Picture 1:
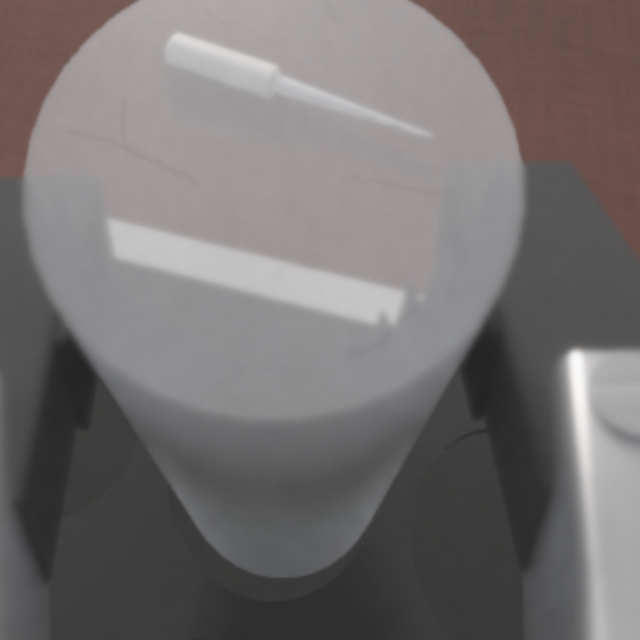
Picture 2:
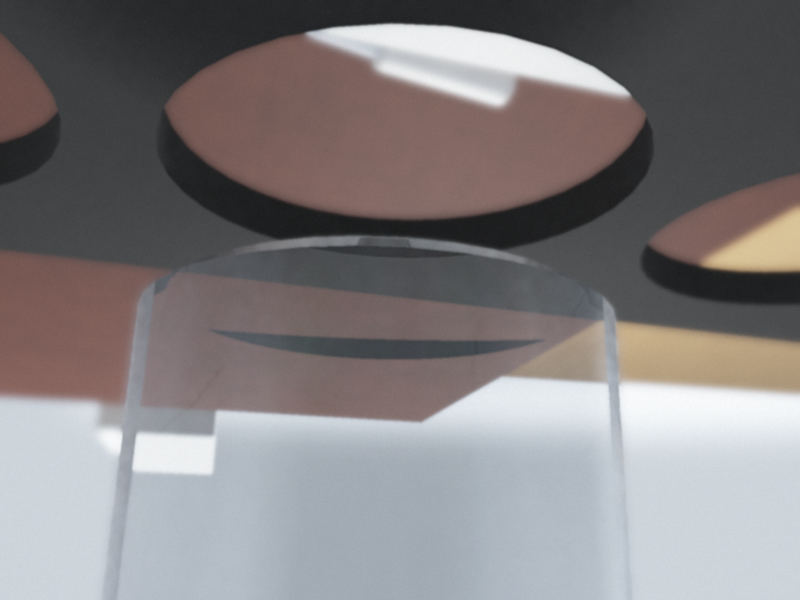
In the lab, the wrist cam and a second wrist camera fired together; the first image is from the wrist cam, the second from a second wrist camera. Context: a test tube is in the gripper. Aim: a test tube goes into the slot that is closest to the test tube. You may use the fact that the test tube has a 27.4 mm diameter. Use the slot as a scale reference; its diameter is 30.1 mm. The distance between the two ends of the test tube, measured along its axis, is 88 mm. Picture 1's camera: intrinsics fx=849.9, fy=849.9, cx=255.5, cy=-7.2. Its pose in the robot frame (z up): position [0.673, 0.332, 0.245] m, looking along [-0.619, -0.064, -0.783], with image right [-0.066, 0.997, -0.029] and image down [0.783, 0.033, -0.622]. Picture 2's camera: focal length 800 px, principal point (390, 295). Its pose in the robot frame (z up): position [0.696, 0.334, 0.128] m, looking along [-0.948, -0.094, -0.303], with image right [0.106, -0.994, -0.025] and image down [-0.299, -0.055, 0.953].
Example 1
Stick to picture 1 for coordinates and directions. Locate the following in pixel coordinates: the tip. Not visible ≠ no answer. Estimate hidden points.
(280, 457)

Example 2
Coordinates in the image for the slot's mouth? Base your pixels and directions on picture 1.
(272, 473)

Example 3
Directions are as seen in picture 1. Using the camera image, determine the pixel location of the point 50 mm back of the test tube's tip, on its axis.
(277, 350)

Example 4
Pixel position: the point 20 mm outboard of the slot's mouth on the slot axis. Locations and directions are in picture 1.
(270, 445)

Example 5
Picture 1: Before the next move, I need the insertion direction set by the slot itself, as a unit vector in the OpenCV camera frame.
[0.03, 0.62, 0.78]

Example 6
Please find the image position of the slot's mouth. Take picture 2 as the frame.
(403, 174)

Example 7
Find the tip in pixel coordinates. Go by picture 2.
(377, 312)

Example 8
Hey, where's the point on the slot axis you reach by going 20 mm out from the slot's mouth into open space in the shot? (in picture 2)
(395, 503)

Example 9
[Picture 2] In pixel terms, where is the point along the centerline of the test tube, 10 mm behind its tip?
(372, 483)

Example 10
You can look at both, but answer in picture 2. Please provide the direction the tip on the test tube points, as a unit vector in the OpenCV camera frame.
[0.02, -0.95, 0.30]

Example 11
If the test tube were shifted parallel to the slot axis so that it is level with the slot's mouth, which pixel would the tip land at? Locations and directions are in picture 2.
(382, 177)

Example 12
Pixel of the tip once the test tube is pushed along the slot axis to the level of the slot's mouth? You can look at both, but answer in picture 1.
(281, 469)

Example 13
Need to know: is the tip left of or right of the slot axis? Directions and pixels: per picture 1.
right

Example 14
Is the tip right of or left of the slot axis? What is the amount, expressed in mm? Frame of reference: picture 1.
right, 1.3 mm

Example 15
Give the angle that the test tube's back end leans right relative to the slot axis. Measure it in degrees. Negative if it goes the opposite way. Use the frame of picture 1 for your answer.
0

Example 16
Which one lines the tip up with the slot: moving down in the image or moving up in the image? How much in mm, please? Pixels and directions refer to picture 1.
down, 0.5 mm

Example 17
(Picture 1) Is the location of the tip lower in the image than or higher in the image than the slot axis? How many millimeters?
higher, 0.5 mm
